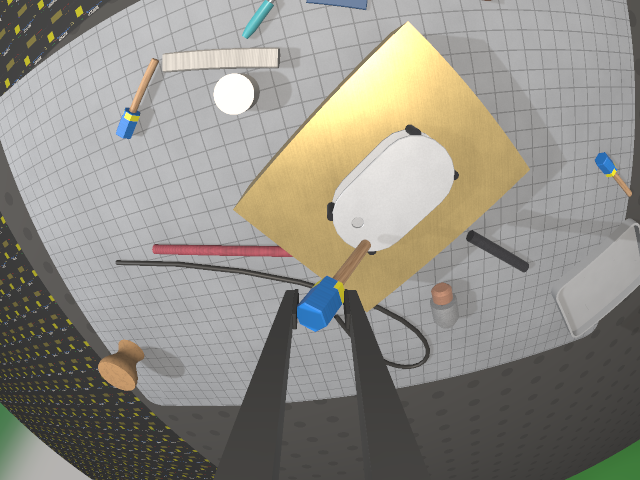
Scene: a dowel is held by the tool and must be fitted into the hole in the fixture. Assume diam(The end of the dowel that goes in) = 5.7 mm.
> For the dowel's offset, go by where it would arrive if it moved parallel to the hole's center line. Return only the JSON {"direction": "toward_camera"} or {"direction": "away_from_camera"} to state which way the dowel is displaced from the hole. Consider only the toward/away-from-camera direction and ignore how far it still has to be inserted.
{"direction": "away_from_camera"}
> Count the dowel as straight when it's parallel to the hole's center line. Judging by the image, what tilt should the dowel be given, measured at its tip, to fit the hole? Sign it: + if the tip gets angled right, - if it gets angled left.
-25.4°
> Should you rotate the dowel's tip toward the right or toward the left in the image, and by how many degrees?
Toward the left, 25.4°
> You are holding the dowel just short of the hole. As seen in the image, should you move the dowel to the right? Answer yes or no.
No
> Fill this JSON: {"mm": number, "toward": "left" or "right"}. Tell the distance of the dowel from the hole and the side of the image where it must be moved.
{"mm": 2.1, "toward": "left"}
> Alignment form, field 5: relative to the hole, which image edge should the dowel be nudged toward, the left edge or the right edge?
Left edge
